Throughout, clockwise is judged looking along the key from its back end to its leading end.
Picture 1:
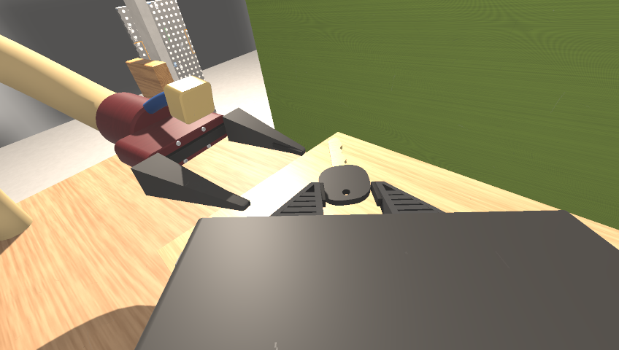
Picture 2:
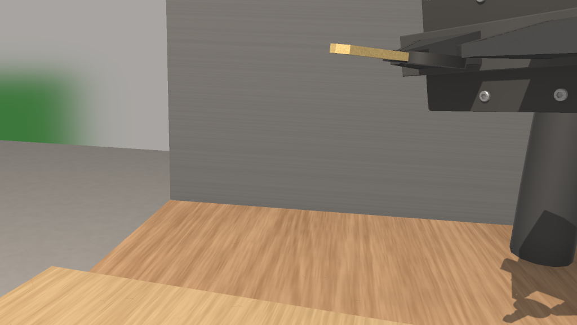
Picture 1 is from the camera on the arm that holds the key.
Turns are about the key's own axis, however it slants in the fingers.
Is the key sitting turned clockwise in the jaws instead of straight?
no
